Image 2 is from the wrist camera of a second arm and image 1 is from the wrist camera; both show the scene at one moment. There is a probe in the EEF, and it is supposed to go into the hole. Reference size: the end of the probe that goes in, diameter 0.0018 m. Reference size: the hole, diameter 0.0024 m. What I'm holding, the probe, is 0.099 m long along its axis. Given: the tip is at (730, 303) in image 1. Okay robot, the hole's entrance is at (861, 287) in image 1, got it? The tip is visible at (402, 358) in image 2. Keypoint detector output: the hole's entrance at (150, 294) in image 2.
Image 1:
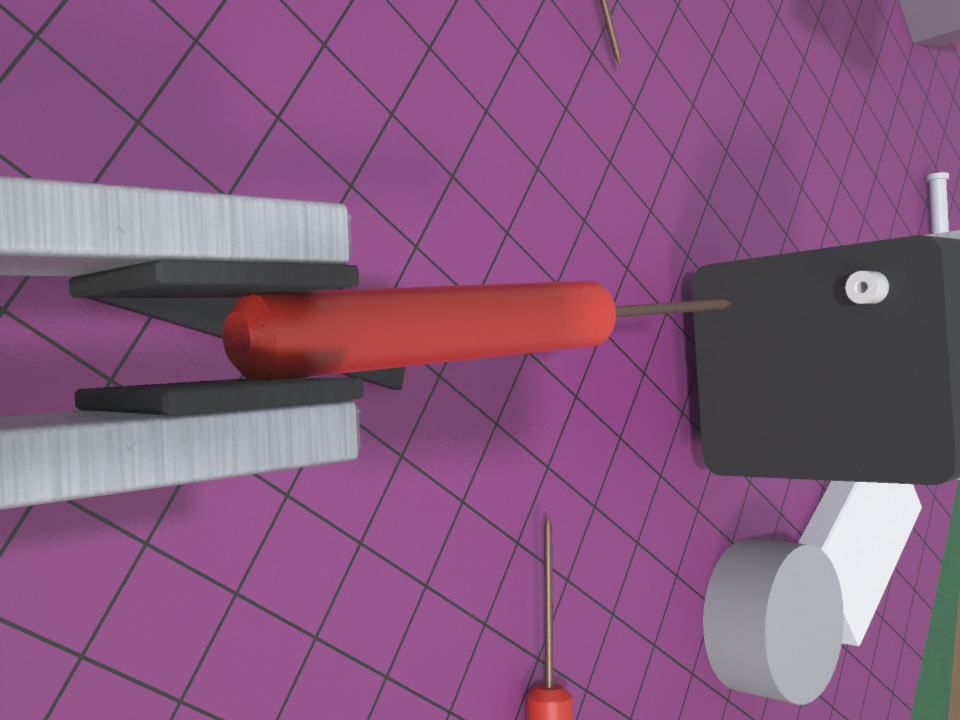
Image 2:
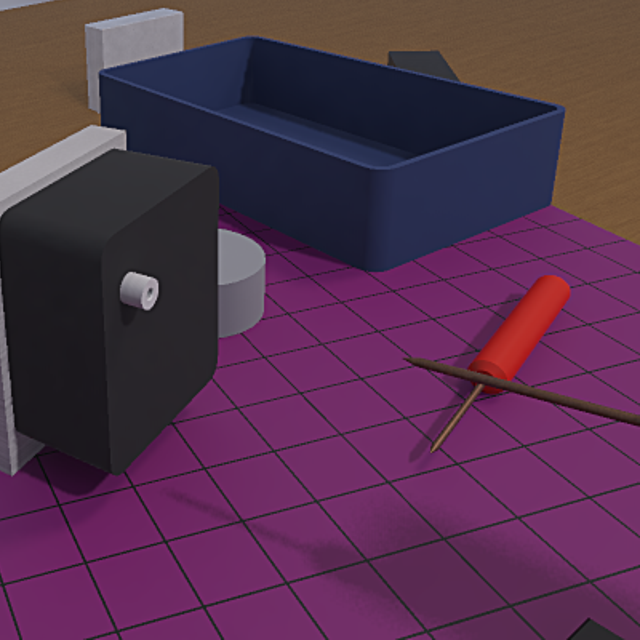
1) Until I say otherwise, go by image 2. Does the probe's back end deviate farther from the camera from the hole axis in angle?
yes
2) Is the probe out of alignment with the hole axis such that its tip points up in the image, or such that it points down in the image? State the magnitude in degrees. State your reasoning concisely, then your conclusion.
Tip at (402, 358)
30 mm back along its center line: (595, 409)
If it were straight, that would be at (594, 412)
The difference has a component of 3.7 px up in the image
At about 6.11 px/mm, that's 3.7 / 6.11 = 0.6 mm
Its back end leans asin(0.6 / 30) = 1° that way, so its tip points down in the image
Answer: down, 1 degree
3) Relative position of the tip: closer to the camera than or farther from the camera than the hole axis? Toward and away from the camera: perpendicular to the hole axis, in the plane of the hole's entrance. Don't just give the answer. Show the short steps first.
Image 2: tip at (402, 358), hole at (150, 294)
Image 1: tip at (730, 303), hole at (861, 287)
Let g be the gap along the axis, d the offset away from image 2's camera, and s the offset downward in image 2
s ≈ -1.7 mm
In image 2 it looks 47.0 mm out along the axis: 0.89 g + 0.45 d = 47.0
In image 1 it looks 3.3 mm across the axis (down is positive): 0.89 d - 0.45 s = 3.3
Solving: g = 51.4 mm, d = 2.8 mm
Answer: farther
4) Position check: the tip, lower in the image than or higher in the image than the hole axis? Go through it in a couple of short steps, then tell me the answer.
Tip at (402, 358), hole at (150, 294)
Gap along the axis ≈ 51.2 mm
Pushed straight in, it lands at (158, 288)
Its miss has a component of 7.8 px up in the image
Scale that way ≈ 4.6 px/mm
Offset = 7.8 / 4.6 = 1.7 mm
Answer: higher
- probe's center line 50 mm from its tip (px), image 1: (541, 317)
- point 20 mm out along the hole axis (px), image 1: (815, 286)
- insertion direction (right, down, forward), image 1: [0.73, -0.04, 0.68]
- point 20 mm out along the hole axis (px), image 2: (236, 319)
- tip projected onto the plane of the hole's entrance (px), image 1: (861, 302)
